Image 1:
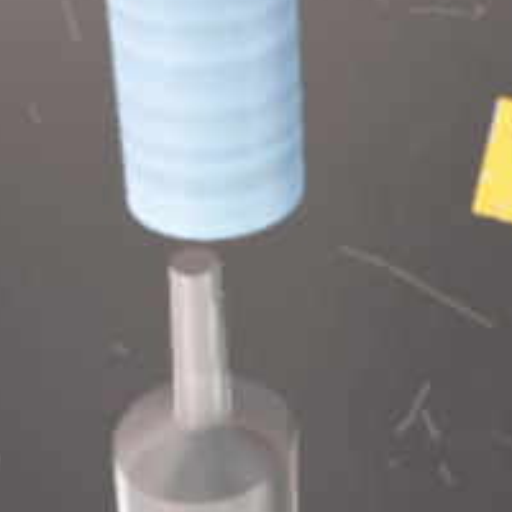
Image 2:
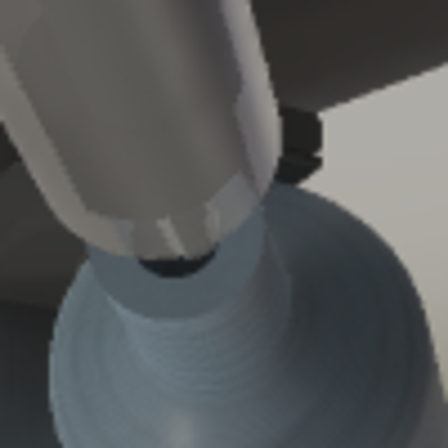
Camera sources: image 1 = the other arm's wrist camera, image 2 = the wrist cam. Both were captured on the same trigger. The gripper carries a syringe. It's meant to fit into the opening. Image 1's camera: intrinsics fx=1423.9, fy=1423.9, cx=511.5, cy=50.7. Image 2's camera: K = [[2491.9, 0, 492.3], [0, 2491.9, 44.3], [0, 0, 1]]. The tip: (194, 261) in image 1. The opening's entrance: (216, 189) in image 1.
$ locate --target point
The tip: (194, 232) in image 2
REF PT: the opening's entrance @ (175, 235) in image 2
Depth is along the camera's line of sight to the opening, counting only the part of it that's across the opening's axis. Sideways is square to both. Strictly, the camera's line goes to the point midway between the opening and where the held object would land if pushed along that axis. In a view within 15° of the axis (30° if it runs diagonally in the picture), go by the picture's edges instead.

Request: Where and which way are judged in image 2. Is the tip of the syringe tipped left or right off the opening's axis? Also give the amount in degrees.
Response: Left, 1°
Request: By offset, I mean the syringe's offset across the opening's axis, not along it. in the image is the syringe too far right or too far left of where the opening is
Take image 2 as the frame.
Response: too far right
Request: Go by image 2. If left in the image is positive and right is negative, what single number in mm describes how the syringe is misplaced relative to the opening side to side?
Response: -1.3 mm
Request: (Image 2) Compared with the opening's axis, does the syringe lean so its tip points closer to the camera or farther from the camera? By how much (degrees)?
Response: Farther, 2°
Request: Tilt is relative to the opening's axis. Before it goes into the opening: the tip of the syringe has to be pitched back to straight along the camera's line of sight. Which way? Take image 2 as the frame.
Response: Toward the lens
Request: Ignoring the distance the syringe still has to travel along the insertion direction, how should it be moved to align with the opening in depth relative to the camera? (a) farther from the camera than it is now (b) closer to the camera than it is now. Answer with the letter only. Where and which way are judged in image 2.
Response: a
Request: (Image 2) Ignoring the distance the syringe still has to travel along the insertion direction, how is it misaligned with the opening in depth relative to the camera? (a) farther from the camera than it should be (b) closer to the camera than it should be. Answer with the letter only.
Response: b
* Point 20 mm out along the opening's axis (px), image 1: (230, 383)
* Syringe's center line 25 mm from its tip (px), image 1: (207, 474)
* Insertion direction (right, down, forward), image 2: [0.04, 0.39, 0.92]
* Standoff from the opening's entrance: 9.3 mm
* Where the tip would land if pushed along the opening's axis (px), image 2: (212, 271)
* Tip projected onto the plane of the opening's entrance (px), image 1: (186, 168)
